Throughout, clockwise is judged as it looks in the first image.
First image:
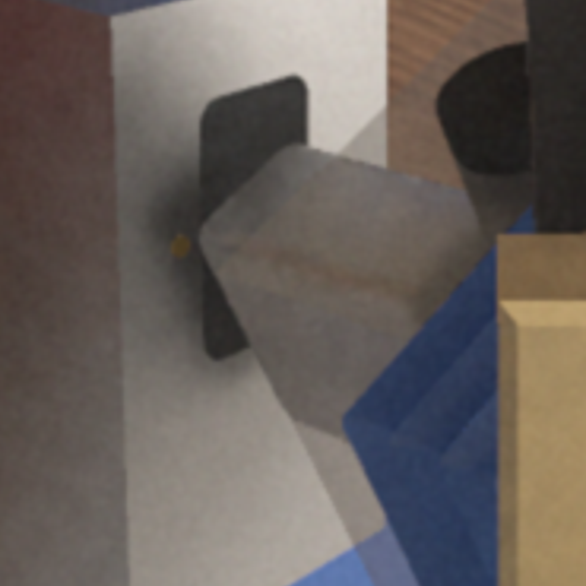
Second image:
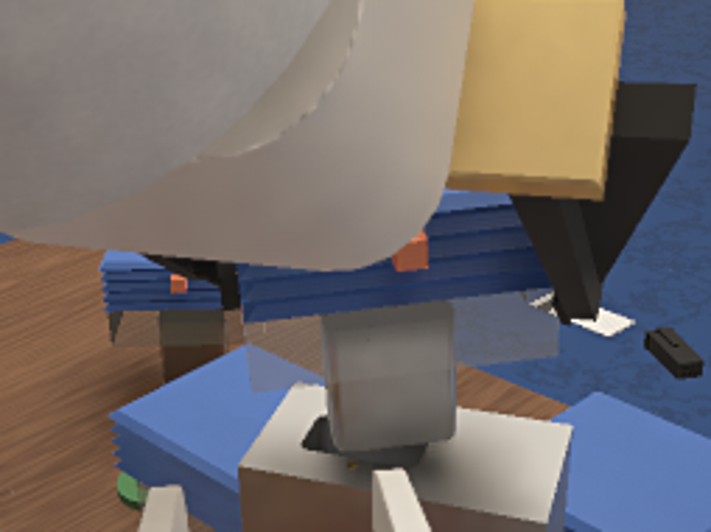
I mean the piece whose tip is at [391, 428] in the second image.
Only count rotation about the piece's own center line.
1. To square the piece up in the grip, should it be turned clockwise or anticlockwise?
Clockwise
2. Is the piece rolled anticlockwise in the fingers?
Yes
